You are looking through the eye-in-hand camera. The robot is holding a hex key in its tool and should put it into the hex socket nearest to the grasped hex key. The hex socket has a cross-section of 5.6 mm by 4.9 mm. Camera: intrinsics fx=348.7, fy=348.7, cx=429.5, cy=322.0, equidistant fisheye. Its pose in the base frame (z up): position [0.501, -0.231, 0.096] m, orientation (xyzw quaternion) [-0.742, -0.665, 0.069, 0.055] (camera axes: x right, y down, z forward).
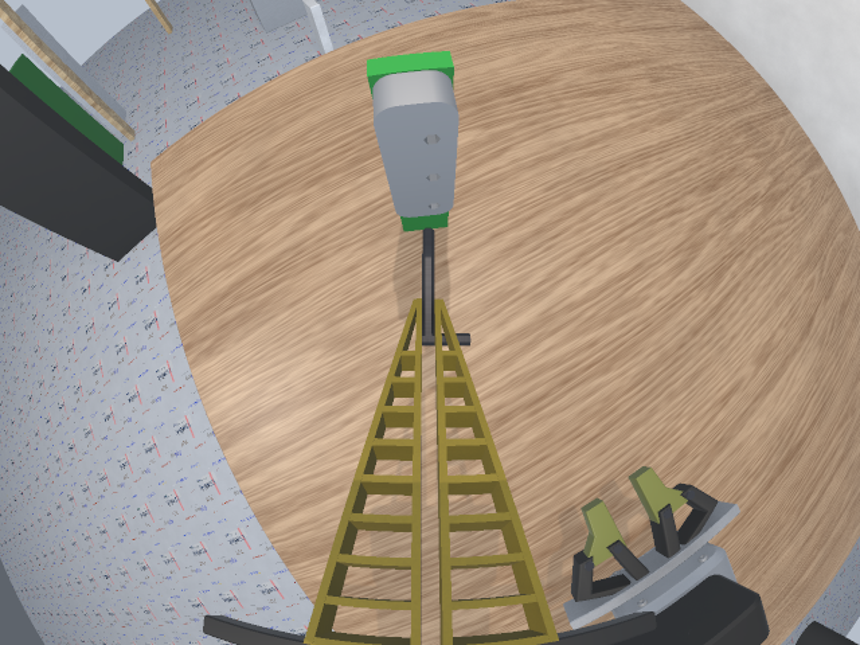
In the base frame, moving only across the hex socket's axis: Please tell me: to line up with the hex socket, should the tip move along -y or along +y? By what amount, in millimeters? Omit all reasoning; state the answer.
+y, 3.8 mm

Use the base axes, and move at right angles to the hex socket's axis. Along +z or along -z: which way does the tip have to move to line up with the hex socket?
+z

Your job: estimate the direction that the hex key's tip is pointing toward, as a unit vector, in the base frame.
[-0.99, 0.11, 0.00]

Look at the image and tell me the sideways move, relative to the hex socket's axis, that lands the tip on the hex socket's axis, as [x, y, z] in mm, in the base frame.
[0.0, 3.8, 6.7]

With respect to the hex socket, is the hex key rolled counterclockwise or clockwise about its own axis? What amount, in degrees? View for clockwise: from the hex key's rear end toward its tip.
Hard to tell from this view: probably between 48° clockwise and 4° counterclockwise. I'd look again from closer, or from another side.

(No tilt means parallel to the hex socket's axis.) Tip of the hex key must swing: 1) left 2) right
1

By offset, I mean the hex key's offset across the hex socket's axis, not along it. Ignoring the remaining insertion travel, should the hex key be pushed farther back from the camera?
No.
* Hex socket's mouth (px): (434, 206)
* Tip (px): (428, 229)
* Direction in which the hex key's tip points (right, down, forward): [0.00, -0.98, 0.17]
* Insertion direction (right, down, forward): [-0.11, -0.98, 0.17]
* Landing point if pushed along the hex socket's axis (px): (426, 213)
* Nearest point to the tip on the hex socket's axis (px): (436, 222)
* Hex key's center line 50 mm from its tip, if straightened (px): (441, 340)
